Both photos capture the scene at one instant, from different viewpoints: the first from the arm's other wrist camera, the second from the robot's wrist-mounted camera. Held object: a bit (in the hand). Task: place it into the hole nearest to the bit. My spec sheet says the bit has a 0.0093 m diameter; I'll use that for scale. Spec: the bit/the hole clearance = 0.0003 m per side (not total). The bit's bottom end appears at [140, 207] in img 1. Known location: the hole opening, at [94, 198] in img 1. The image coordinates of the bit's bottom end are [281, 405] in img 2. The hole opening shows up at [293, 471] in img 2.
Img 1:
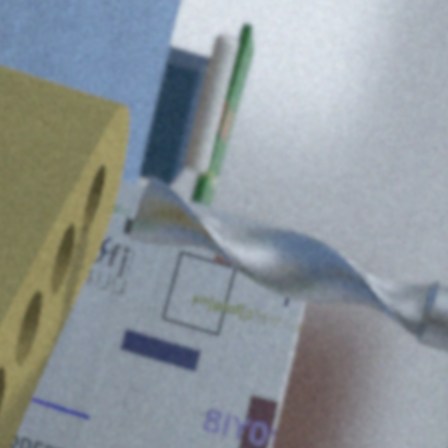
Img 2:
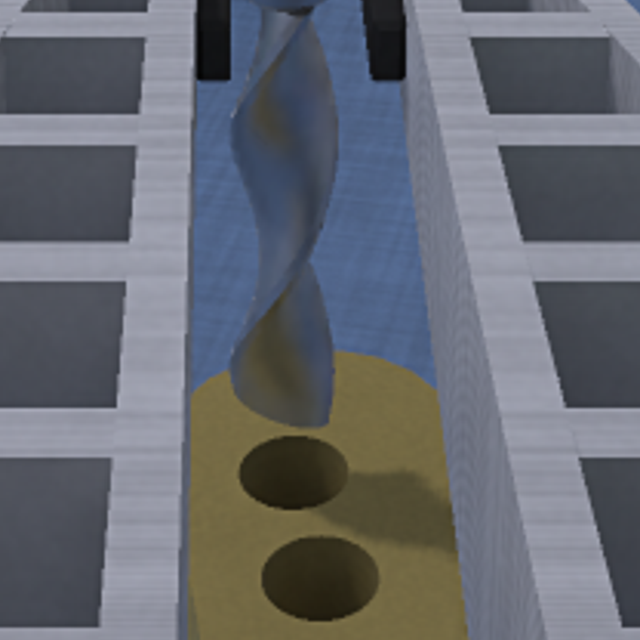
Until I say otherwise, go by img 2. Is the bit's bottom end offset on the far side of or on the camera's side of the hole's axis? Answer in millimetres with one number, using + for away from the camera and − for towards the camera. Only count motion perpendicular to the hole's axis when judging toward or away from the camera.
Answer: 0.0
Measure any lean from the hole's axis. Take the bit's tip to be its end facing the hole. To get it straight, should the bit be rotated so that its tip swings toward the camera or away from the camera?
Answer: Toward the camera
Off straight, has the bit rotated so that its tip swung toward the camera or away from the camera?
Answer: Away from the camera
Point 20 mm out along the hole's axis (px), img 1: [230, 239]
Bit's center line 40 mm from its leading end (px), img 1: [413, 306]
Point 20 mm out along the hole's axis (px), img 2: [285, 270]
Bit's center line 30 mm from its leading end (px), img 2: [284, 107]
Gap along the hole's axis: 6.8 mm
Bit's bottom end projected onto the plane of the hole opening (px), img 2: [284, 472]
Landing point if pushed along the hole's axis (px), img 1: [94, 193]
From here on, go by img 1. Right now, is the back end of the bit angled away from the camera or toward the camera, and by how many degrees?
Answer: Toward the camera, 2 degrees
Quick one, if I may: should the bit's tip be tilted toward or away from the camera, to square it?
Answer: Toward
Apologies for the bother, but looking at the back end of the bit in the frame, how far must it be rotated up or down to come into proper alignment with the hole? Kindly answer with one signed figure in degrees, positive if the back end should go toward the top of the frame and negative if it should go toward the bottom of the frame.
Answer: +4°
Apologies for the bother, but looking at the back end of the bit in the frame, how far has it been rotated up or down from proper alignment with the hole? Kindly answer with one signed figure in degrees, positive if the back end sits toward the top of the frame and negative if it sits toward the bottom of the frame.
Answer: -4°
